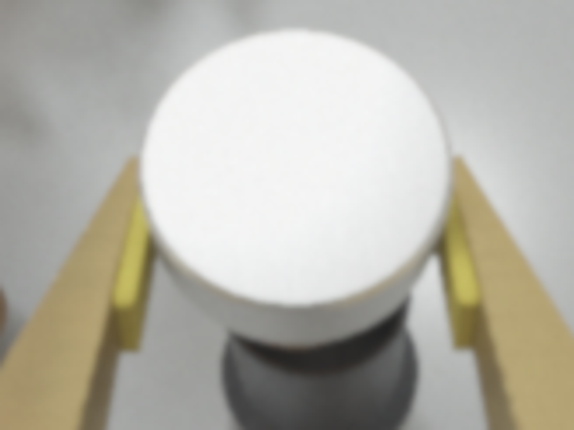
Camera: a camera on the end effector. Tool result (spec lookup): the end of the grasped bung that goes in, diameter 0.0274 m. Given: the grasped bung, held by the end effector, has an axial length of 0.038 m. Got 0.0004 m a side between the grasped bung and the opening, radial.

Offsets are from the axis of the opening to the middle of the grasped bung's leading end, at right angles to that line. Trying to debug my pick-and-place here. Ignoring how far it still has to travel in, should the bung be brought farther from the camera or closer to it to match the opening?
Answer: Closer
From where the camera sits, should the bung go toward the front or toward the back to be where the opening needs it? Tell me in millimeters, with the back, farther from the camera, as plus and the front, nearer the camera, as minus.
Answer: -1.0 mm
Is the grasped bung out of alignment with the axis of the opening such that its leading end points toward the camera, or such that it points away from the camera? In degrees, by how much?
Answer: away, 1.0°
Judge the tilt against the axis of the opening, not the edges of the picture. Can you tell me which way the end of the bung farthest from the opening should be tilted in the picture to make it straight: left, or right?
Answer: Left
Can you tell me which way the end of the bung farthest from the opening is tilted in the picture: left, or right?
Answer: Right
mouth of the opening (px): [315, 283]
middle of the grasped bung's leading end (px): [296, 273]
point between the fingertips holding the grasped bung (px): [295, 175]
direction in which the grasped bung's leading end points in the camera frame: [-0.01, 0.48, 0.88]
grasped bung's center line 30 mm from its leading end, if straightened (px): [287, 185]
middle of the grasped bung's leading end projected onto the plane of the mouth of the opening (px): [296, 279]
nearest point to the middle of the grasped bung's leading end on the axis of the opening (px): [314, 277]
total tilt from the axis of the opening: 2.2°
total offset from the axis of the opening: 3.0 mm
